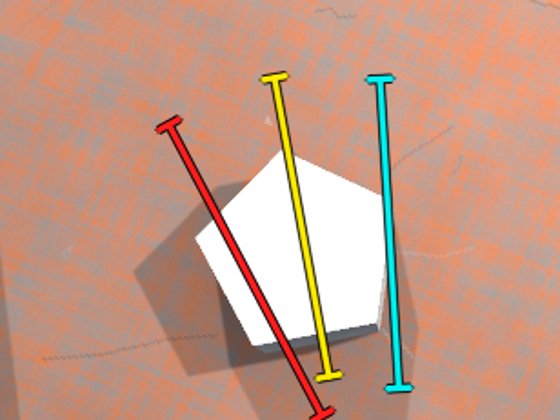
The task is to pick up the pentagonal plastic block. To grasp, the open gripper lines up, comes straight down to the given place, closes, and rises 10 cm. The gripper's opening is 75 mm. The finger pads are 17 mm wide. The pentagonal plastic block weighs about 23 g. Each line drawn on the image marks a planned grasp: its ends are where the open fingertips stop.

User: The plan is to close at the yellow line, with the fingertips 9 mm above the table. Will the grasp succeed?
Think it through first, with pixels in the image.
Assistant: Open fingertips: (274, 77) and (328, 376)
Way in: clear.
The fingers overlap it by 10 mm from their tips.
Width at the pads: 43 mm
Once gripped, the pads press on it head-on.
Weight: about 23 g
Center of mass: (304, 258), 2 mm horizontally from the middle of where it's gripped
The pads can hold that.
Answer: Yes.
